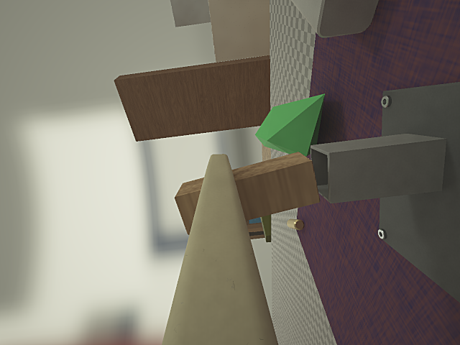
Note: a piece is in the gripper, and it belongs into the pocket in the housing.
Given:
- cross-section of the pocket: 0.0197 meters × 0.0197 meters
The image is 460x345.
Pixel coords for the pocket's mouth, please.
[319, 172]

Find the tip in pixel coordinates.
[309, 175]

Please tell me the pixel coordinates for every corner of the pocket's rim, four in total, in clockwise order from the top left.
[310, 148], [327, 155], [328, 200], [312, 186]

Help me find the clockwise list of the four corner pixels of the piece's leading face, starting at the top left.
[299, 152], [312, 161], [320, 200], [307, 186]

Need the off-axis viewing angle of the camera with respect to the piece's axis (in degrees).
77 degrees

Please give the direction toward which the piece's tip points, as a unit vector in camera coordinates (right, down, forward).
[0.96, -0.26, -0.09]

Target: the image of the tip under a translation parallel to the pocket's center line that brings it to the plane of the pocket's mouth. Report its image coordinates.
[321, 173]

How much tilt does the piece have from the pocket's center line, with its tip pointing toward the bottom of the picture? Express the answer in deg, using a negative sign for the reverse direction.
-8

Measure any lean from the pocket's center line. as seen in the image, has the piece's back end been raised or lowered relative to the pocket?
it's been lowered.

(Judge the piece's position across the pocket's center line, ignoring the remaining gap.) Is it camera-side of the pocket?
Yes.

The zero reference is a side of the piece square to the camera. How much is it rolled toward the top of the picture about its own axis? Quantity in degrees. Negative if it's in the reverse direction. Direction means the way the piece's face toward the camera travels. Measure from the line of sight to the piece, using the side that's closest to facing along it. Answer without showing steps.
-21

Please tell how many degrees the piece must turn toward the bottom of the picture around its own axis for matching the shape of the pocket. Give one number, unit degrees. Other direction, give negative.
-1

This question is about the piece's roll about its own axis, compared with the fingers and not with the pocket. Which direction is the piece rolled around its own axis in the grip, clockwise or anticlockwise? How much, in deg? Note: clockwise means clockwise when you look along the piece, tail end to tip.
anticlockwise, 17 degrees
